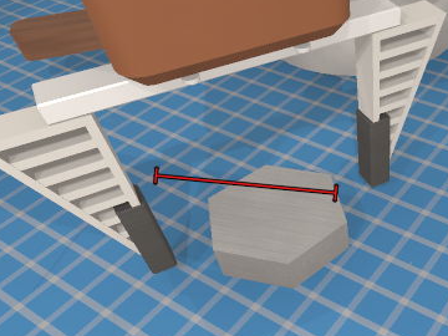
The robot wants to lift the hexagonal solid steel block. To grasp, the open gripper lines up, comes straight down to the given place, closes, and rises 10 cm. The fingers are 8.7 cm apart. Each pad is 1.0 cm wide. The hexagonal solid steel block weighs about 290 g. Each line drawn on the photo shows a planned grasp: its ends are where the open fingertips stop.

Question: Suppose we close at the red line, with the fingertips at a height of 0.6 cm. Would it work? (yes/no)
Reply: no
